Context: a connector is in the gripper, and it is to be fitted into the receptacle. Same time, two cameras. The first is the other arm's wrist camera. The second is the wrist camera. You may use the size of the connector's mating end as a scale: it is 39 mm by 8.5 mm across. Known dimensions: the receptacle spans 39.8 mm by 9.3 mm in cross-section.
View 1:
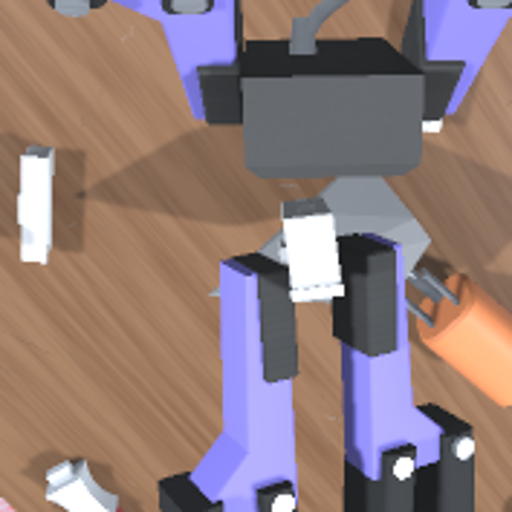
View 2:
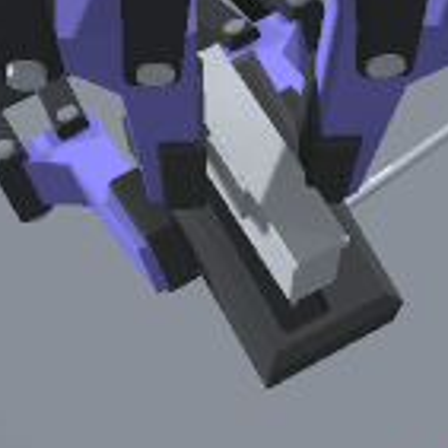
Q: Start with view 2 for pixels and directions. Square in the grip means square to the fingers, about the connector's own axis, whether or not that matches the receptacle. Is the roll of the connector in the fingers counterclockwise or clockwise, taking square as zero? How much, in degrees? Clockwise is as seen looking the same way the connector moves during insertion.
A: Counterclockwise, 26 degrees
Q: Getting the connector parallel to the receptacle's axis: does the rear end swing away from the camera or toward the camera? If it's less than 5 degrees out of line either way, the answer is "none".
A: Toward
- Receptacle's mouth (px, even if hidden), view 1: (303,142)
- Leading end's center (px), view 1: (304,206)
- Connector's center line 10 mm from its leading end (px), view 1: (311,259)
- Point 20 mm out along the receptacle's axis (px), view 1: (304,247)
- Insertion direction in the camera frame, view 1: [-0.02, -0.93, -0.36]
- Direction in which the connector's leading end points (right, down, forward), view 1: [-0.13, -0.97, -0.19]
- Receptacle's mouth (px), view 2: (252,226)
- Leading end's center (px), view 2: (253,200)
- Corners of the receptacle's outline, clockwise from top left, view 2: (175,144), (220,120), (332,310), (285,335)
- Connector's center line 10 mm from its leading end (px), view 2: (255,165)
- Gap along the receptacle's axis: 12 mm
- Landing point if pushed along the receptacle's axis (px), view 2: (252,224)
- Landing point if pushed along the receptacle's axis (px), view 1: (303,143)
